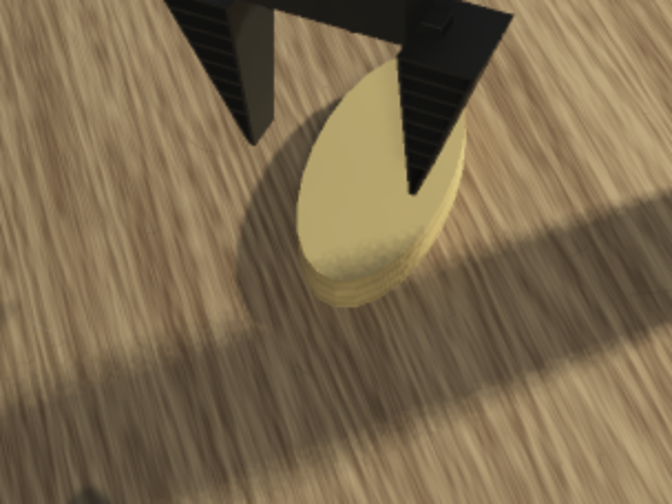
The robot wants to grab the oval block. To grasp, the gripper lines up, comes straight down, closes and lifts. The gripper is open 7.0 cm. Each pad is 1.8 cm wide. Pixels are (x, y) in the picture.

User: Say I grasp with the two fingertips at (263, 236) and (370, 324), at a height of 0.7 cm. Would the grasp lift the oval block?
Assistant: No.
